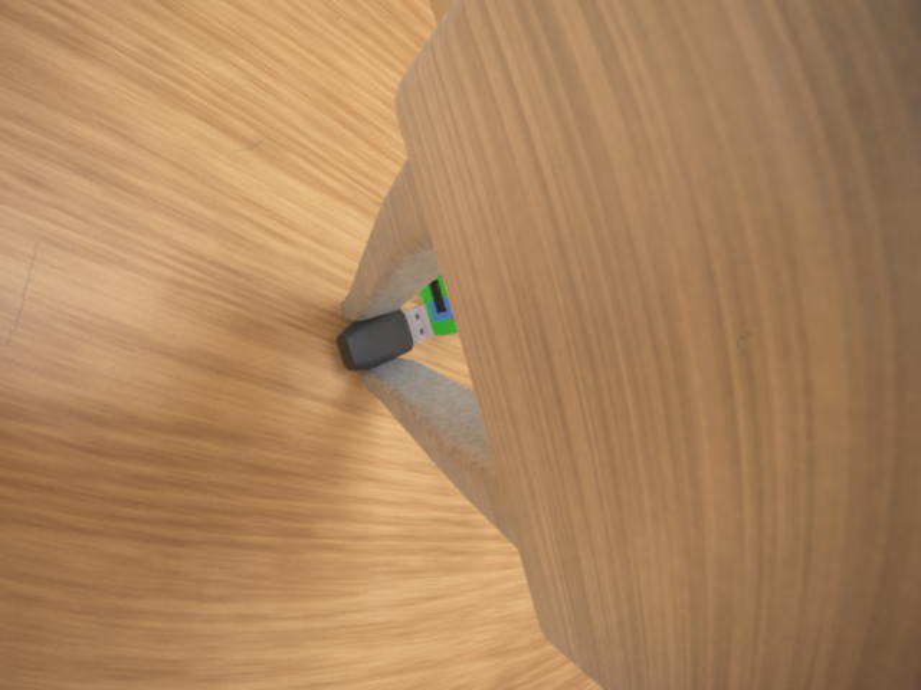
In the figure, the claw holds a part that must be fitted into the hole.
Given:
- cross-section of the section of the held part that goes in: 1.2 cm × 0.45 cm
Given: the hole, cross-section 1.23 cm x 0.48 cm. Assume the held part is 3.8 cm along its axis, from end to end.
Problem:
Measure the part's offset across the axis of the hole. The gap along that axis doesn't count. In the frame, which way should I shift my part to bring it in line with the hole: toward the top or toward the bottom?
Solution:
top
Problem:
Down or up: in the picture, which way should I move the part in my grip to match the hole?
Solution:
up
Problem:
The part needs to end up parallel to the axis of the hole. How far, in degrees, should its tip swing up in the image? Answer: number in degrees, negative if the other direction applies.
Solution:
-1.1
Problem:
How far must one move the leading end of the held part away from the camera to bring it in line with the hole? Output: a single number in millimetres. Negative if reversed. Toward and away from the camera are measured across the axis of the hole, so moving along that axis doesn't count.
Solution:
-2
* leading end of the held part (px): [425, 320]
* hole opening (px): [437, 296]
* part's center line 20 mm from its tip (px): [386, 336]
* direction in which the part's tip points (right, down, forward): [0.58, -0.29, 0.76]
